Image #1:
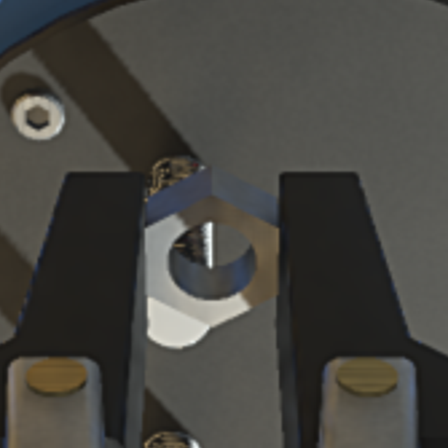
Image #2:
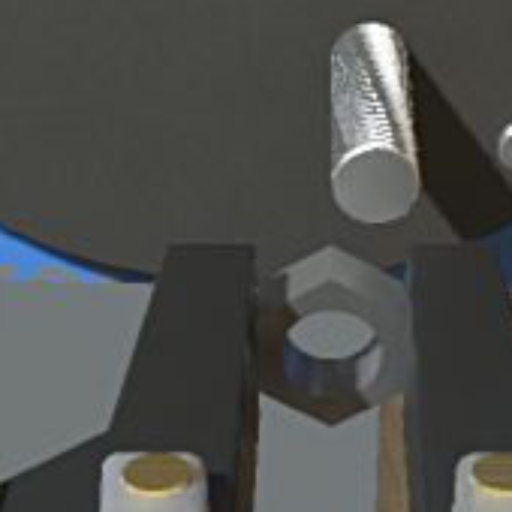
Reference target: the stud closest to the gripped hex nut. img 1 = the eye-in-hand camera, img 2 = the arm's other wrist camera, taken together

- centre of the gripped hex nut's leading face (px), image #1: [211, 228]
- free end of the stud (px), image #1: [174, 317]
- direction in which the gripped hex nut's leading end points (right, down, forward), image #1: [0.00, -0.49, 0.87]
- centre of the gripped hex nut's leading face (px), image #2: [331, 317]
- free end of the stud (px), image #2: [376, 186]
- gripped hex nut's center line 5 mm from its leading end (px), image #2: [331, 344]
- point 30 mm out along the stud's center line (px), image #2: [384, 357]
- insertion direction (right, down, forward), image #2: [0.00, -0.49, 0.87]
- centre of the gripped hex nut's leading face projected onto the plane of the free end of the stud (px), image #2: [331, 305]
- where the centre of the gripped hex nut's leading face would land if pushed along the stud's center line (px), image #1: [211, 218]
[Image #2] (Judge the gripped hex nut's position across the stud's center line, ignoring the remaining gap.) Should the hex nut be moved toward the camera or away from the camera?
toward the camera
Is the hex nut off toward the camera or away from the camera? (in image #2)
away from the camera
